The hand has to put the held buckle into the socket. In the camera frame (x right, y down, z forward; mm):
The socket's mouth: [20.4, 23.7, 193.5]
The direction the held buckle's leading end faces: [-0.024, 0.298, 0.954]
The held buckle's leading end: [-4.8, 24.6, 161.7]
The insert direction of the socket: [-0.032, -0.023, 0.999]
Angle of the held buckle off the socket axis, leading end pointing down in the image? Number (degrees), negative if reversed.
19

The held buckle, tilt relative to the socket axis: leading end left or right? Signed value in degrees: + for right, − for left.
0

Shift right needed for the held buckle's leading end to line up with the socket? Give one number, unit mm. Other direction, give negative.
26.2
